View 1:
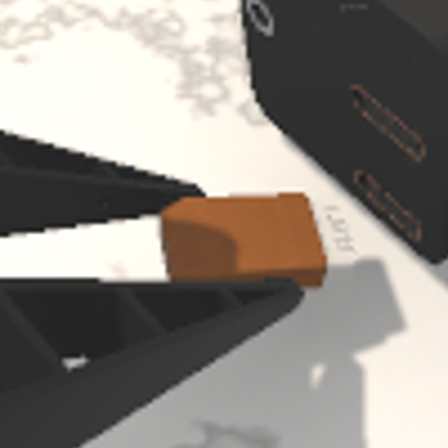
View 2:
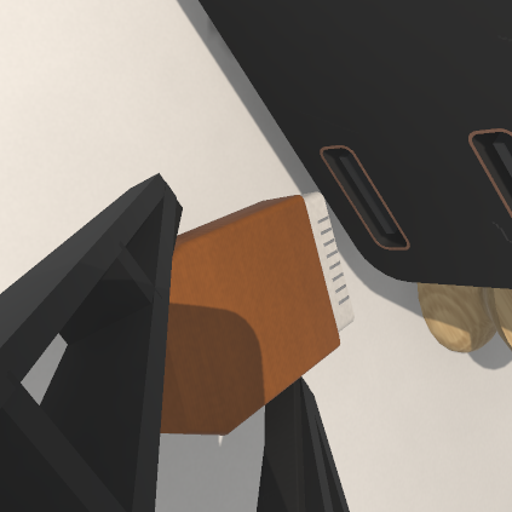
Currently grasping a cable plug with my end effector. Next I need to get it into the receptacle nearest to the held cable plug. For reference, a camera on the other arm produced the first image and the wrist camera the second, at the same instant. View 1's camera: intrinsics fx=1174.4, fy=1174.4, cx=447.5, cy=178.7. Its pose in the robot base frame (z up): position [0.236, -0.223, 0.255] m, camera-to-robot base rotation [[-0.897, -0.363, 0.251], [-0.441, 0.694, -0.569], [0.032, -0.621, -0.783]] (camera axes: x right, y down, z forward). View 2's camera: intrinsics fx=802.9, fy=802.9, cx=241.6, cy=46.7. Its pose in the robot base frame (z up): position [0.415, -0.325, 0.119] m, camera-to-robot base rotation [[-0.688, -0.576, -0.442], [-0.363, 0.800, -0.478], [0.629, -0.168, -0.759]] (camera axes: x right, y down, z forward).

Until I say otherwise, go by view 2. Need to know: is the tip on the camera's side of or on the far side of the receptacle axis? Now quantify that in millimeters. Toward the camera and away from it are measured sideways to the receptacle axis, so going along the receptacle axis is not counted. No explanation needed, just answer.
0 mm
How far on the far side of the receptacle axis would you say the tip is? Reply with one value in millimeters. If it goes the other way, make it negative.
0
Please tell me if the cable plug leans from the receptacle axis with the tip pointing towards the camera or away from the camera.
away
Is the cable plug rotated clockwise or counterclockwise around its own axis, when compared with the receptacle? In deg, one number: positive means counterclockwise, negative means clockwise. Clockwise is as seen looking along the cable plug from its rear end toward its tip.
0
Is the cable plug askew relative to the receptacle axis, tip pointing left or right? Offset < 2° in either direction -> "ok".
right
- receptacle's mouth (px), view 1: (388, 205)
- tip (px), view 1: (345, 237)
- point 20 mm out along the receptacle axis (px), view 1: (327, 248)
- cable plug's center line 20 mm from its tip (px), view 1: (265, 242)
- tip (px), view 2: (323, 257)
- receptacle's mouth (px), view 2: (364, 198)
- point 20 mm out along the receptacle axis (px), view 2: (305, 279)
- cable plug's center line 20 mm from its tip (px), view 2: (257, 296)
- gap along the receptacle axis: 15 mm
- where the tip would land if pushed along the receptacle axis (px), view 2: (366, 200)
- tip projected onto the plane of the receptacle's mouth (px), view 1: (389, 206)
